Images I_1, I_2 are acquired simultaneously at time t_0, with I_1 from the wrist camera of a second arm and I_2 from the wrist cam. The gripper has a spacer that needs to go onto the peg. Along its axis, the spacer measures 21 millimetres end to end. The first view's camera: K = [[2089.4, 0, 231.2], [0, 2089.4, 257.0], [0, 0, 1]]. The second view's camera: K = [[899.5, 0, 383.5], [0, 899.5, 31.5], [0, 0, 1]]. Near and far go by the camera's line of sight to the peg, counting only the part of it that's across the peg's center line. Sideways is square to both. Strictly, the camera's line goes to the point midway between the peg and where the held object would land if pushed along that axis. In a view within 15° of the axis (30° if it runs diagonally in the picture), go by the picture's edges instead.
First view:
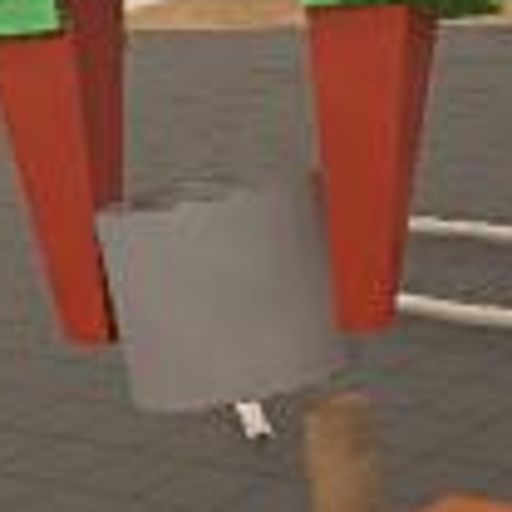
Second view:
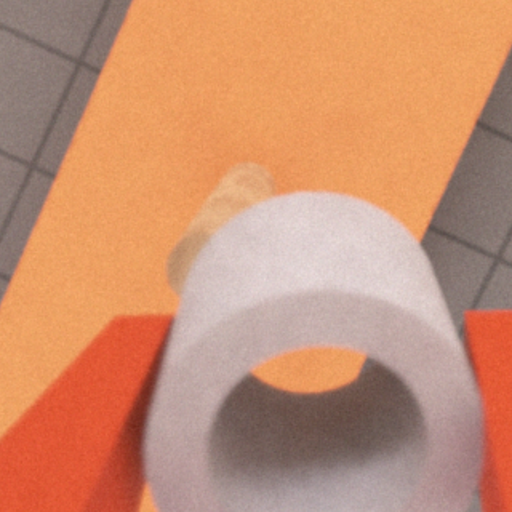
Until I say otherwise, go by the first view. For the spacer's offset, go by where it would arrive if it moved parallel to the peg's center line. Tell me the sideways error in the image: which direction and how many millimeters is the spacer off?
Left, 9 mm

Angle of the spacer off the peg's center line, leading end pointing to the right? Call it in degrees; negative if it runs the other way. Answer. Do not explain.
4

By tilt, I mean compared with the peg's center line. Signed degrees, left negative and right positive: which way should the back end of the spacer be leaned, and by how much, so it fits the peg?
+4°

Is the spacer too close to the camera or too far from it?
Too far

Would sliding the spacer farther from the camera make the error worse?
Yes

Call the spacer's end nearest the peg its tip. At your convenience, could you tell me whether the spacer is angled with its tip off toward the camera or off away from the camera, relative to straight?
Toward

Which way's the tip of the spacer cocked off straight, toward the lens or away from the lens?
Toward
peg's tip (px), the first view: [333, 403]
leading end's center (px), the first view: [246, 381]
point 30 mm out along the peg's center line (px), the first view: [298, 128]
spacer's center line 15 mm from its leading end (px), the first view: [218, 248]
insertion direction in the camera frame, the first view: [0.13, 0.96, 0.23]
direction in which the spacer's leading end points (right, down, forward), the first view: [0.20, 0.97, 0.13]
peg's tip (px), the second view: [202, 269]
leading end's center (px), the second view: [311, 314]
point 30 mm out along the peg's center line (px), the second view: [113, 427]
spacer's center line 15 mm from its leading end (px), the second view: [315, 401]
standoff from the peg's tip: 2 mm
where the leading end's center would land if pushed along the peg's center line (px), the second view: [312, 307]
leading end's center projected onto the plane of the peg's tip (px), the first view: [248, 395]
